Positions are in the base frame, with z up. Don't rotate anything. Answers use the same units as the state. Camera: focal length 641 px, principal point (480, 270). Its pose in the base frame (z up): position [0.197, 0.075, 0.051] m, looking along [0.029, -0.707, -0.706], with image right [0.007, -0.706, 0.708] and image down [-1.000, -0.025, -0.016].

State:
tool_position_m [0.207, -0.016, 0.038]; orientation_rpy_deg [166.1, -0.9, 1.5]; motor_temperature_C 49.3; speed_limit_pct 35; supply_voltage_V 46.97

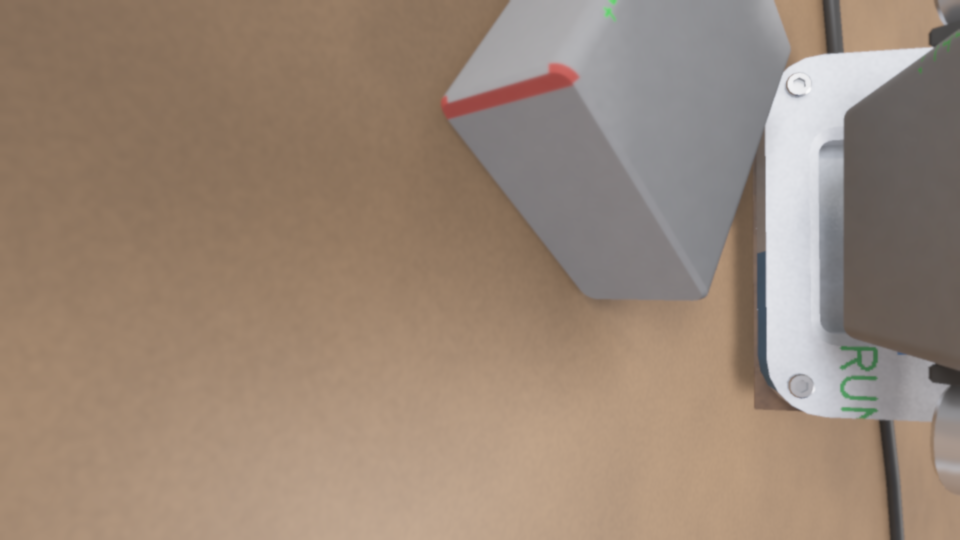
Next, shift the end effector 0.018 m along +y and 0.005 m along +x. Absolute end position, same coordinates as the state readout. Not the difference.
[0.212, 0.002, 0.038]
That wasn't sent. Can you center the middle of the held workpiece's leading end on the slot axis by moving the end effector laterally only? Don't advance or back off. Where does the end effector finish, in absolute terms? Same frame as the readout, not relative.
[0.207, -0.018, 0.041]
